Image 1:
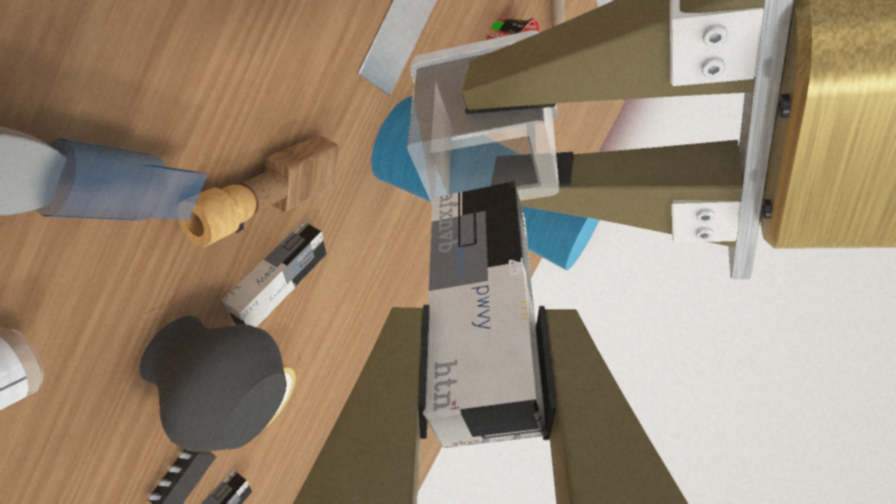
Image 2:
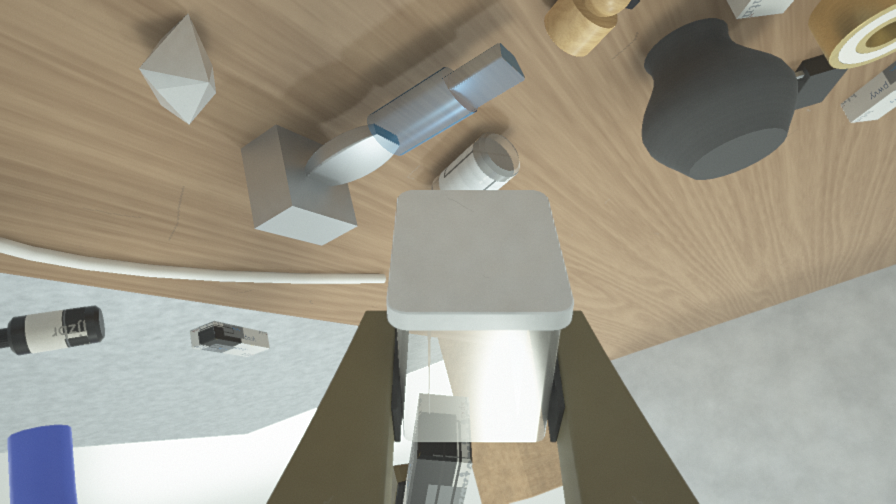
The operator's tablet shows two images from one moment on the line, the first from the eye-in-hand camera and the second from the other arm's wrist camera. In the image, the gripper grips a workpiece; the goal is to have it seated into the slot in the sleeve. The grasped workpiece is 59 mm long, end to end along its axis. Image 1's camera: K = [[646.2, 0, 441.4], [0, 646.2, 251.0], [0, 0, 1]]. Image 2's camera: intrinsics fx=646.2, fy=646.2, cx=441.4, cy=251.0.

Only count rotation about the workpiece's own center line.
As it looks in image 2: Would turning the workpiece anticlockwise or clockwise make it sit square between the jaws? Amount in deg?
15 deg anticlockwise
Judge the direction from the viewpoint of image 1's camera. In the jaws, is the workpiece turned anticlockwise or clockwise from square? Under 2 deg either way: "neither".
Anticlockwise
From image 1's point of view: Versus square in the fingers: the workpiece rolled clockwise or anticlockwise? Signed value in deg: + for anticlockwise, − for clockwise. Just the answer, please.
15
